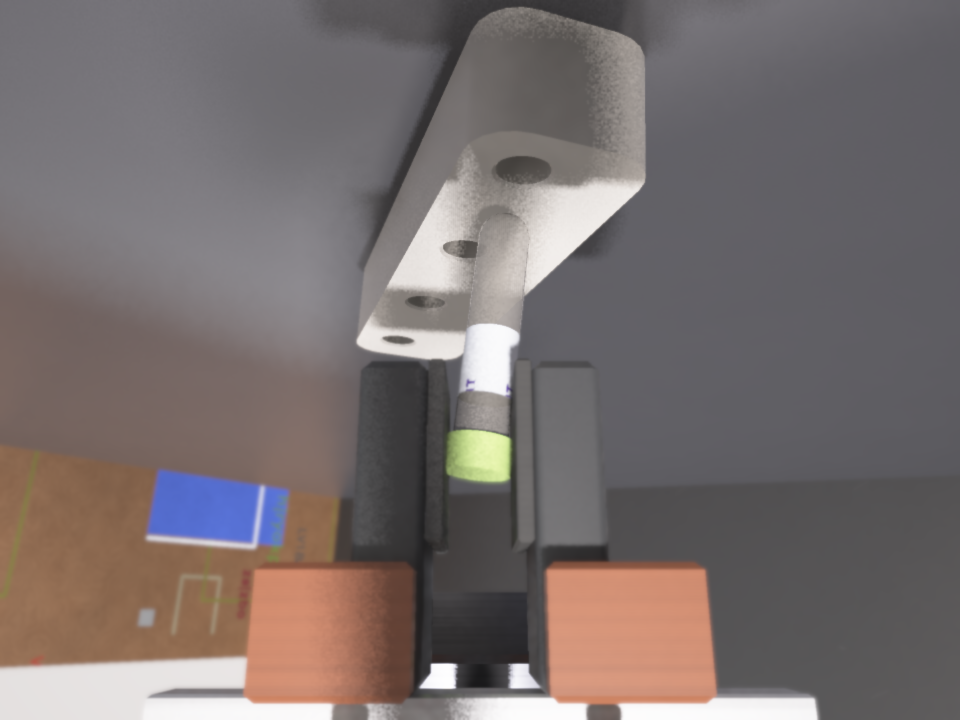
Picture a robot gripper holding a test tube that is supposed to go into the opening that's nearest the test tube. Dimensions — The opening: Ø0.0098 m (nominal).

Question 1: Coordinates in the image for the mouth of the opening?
[523, 173]
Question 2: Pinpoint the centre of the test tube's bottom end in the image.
[507, 216]
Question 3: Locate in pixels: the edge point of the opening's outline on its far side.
[522, 187]
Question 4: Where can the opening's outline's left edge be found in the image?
[495, 172]
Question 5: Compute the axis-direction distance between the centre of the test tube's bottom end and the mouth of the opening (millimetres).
7.3 mm
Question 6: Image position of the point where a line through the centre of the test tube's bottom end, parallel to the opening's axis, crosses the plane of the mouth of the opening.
[508, 179]
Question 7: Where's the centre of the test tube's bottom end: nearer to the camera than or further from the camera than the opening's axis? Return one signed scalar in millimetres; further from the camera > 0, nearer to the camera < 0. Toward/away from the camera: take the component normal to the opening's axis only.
2.3
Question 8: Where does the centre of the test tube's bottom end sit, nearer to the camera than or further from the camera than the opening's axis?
further
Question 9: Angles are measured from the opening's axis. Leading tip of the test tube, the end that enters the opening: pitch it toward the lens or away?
Toward the lens
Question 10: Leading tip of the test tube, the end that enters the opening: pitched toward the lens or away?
Away
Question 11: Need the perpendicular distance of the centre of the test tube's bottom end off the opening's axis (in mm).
3.3 mm
